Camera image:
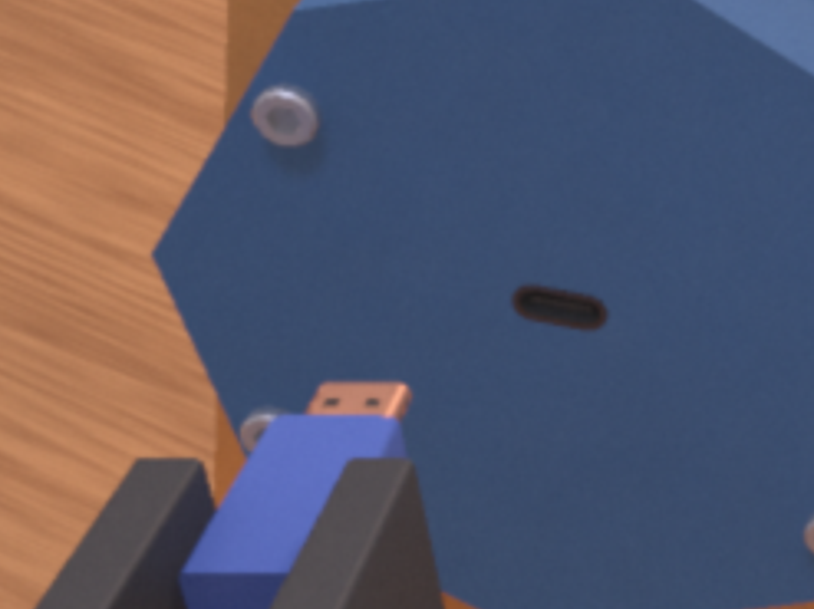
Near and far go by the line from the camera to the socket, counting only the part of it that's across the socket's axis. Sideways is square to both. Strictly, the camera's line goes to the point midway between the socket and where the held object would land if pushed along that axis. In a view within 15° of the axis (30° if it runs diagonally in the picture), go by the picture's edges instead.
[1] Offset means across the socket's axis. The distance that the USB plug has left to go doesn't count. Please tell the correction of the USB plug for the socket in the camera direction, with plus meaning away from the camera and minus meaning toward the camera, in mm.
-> +9.5 mm

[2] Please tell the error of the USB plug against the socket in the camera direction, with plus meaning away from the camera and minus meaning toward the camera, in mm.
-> -9.5 mm

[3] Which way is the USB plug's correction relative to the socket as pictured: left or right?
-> Right

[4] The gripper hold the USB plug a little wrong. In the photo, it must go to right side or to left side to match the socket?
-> Right side

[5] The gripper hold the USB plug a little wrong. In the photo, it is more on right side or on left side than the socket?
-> Left side

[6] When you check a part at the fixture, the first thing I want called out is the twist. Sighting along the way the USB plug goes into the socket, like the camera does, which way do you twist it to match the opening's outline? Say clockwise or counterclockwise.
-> clockwise

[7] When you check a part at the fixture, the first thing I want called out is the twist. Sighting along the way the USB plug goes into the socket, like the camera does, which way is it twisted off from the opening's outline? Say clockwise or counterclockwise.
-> counterclockwise

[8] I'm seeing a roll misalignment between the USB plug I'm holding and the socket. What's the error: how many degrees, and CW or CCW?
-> 13.4° CCW
